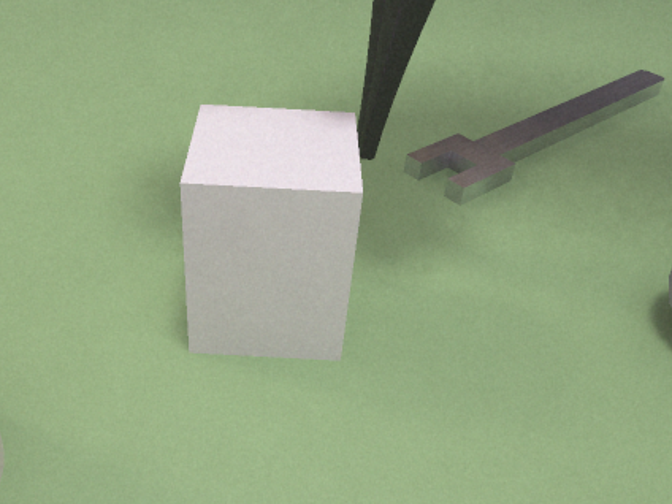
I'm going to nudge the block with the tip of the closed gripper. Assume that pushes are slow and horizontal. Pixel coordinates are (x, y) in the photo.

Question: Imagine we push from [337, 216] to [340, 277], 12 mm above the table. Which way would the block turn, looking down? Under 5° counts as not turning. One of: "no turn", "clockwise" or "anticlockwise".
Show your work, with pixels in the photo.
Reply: In the photo, it goes mostly down.
The center of mass is at [271, 233]. Projected to the push's height, it's at [269, 282].
The push's line passes right of the center of mass.
Pushing down, right of the center of mass, turns it clockwise.
Answer: clockwise
